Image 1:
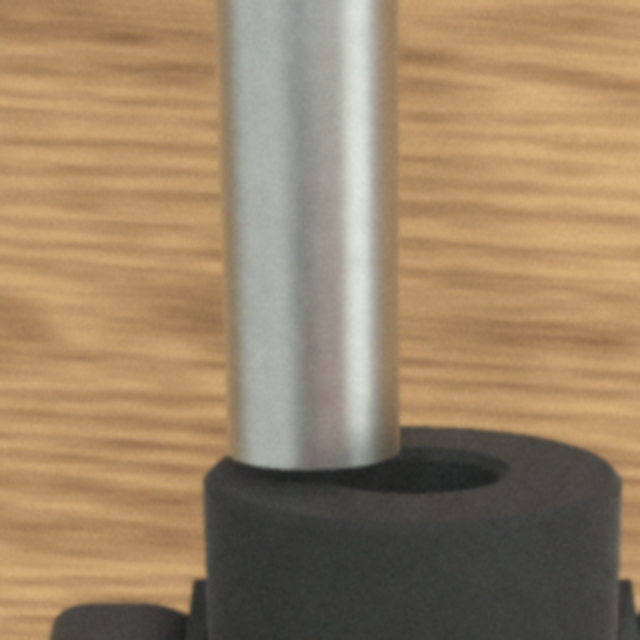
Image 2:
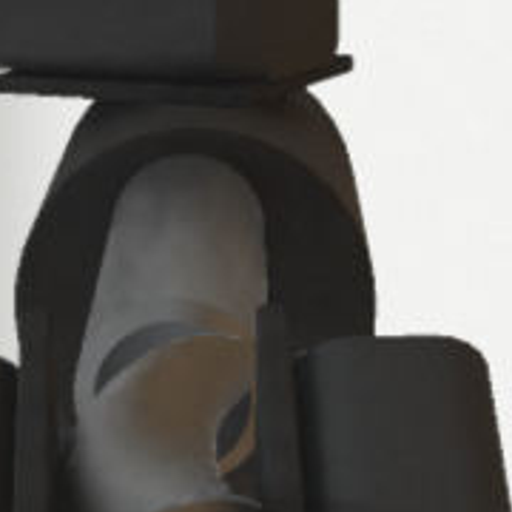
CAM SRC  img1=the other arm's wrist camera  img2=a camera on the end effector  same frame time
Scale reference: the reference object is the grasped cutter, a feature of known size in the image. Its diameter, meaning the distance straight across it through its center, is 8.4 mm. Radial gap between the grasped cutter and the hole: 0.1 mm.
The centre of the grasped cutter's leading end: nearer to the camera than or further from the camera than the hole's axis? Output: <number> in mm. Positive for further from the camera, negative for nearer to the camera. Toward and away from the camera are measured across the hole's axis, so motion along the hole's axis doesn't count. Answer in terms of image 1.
-0.1
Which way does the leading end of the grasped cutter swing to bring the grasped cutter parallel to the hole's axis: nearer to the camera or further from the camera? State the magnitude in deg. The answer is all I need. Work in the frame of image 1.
0 deg
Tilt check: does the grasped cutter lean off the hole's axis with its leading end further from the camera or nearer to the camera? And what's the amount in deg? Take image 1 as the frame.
0 deg
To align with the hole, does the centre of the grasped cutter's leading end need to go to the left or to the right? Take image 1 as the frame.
right
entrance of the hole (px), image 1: (412, 468)
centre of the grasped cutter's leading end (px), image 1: (314, 466)
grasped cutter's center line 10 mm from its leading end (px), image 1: (310, 262)
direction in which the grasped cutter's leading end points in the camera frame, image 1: [0.00, 0.96, 0.27]
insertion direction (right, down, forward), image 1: [0.00, 0.96, 0.28]
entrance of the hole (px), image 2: (194, 308)
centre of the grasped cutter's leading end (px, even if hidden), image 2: (188, 225)
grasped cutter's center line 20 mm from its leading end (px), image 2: (180, 311)
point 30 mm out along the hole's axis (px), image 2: (178, 469)
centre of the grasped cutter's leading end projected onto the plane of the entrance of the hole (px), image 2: (188, 224)
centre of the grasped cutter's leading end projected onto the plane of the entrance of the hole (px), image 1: (314, 470)
